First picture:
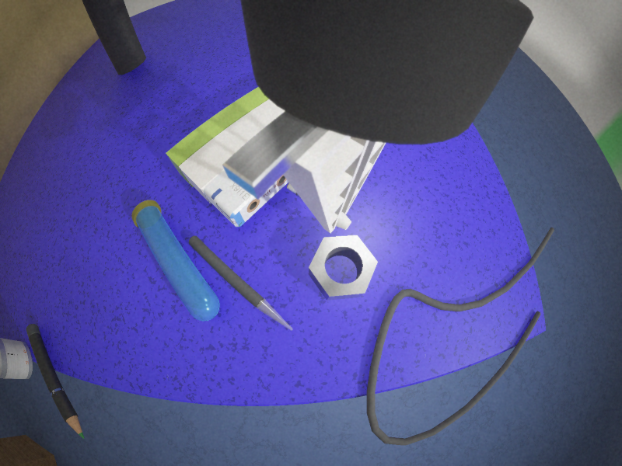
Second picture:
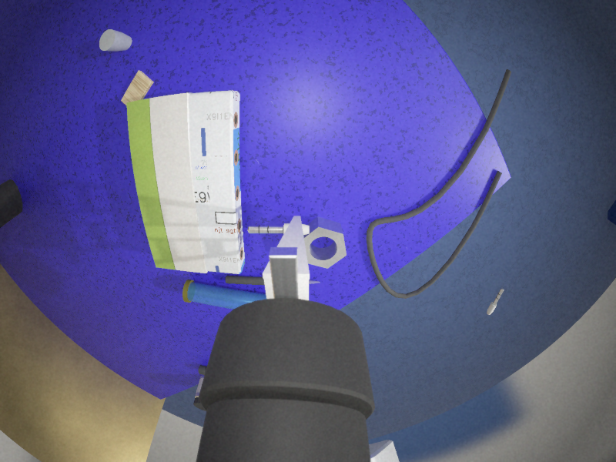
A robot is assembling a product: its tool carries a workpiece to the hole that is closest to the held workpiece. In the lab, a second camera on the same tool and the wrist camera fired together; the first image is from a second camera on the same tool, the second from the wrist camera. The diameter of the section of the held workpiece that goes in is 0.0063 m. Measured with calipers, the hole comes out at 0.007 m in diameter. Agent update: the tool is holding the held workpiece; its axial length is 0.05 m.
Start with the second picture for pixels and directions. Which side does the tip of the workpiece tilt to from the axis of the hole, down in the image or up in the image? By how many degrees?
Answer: down, 3 degrees

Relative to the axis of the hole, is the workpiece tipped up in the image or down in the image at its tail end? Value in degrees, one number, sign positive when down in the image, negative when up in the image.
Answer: -3

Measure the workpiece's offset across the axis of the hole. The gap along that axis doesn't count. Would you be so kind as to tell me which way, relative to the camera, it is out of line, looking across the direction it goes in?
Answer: Toward the camera
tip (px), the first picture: [288, 184]
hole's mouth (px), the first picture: [282, 179]
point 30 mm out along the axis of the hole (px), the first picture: [313, 203]
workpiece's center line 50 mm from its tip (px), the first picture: [348, 225]
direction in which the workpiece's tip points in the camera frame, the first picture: [-0.79, -0.58, 0.22]
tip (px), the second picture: [248, 229]
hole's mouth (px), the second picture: [239, 225]
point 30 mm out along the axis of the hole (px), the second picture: [274, 227]
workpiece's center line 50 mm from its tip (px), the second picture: [308, 229]
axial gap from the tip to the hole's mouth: 0.8 cm
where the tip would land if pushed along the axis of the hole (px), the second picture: [238, 229]
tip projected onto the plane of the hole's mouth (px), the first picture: [280, 178]

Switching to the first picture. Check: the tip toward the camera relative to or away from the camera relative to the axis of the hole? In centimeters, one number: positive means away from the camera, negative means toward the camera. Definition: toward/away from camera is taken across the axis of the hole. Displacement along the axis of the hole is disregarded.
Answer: -0.4

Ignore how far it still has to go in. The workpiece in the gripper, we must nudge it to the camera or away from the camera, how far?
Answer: Away from the camera, 4 mm.

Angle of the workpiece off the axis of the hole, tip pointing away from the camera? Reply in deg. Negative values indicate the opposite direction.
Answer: -2
